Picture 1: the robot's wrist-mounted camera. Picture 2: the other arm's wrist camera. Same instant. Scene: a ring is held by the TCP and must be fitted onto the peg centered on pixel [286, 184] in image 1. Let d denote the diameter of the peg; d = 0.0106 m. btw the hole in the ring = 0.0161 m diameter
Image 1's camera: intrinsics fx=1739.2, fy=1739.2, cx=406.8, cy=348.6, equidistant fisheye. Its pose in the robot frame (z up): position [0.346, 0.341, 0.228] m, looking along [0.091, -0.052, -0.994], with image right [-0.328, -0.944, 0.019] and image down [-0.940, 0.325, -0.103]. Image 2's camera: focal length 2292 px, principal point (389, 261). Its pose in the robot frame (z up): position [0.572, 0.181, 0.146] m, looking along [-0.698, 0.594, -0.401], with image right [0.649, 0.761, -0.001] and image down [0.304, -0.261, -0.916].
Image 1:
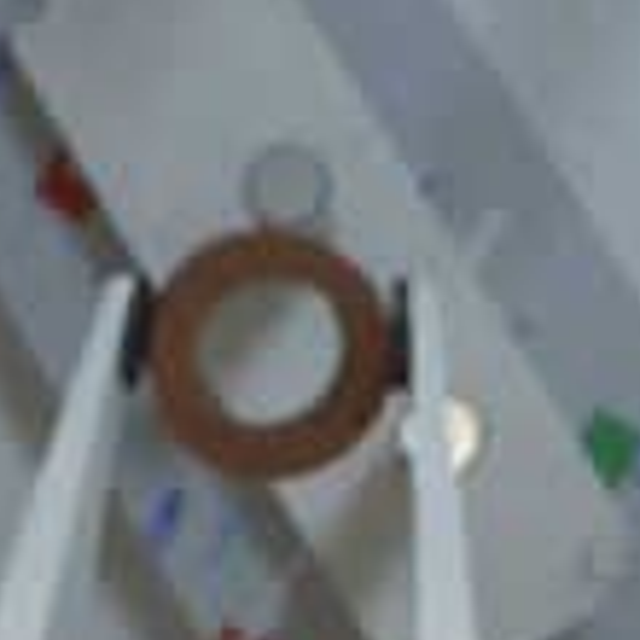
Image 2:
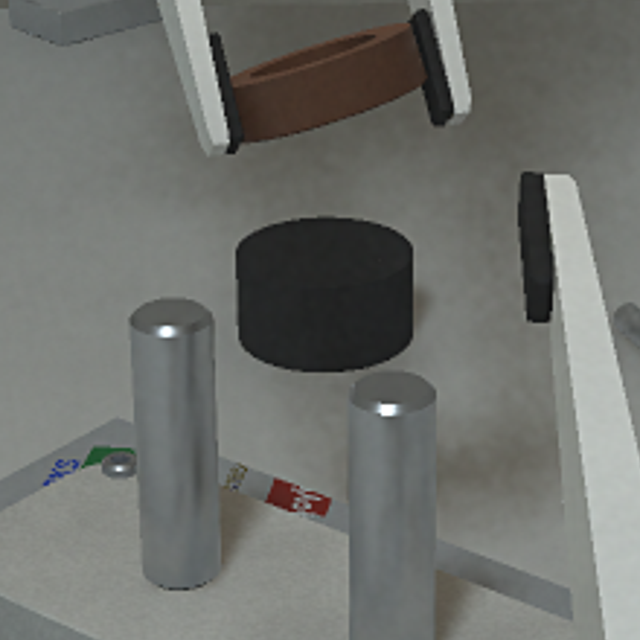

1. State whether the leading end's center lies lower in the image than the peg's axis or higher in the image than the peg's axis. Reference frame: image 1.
Lower
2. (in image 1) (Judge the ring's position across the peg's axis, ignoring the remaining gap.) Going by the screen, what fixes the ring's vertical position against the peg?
Bring it higher
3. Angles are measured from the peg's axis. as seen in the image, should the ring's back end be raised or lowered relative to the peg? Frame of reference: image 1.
it should be raised.
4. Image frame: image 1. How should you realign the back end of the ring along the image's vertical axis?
Tilt it up
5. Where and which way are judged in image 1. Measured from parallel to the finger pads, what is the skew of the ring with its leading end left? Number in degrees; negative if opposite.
12.4
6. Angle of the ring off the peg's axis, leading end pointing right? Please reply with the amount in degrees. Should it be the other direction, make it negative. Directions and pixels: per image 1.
-12.1
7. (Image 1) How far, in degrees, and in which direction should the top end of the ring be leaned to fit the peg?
12.1° to the left
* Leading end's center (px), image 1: (263, 346)
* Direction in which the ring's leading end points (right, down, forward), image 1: [-0.23, -0.20, 0.95]
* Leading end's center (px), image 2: (331, 110)
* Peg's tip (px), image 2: (392, 387)
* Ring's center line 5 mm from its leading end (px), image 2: (318, 71)
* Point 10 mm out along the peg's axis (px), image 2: (392, 310)
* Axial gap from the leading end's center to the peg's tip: 27 mm
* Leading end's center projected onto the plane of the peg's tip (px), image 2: (333, 312)
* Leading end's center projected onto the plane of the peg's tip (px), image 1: (278, 370)
